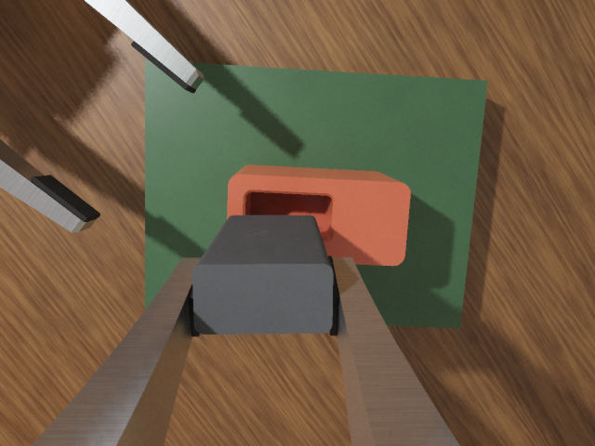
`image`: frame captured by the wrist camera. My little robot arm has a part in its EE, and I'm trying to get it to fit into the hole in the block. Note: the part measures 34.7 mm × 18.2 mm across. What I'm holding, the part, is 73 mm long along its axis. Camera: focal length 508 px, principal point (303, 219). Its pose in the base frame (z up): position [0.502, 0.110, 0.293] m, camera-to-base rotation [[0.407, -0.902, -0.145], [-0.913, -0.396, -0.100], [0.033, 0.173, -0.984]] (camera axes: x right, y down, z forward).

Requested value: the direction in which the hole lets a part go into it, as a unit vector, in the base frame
[0.00, 0.00, -1.00]
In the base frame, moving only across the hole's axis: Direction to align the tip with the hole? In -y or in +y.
-y
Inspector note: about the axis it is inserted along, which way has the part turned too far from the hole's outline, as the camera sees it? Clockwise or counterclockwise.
counterclockwise
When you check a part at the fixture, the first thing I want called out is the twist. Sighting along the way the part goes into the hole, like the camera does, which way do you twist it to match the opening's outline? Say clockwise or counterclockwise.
clockwise
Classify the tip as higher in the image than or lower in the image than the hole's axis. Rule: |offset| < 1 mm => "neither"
Lower
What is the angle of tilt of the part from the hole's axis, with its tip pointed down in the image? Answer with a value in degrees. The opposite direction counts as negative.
0
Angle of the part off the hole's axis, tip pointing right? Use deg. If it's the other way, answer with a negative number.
0
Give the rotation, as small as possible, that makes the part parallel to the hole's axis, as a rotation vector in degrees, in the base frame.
[0, 0, 0]
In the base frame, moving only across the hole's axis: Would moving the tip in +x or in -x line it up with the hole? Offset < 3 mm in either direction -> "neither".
+x
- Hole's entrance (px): (288, 217)
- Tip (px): (271, 238)
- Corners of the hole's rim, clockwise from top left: (245, 191), (333, 196), (330, 241), (244, 237)
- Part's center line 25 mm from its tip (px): (269, 253)
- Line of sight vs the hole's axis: 10 degrees
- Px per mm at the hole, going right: 2.5
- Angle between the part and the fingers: 12 degrees
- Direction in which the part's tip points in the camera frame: [-0.03, -0.17, 0.98]
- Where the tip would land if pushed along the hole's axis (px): (272, 234)
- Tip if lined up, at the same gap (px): (288, 219)
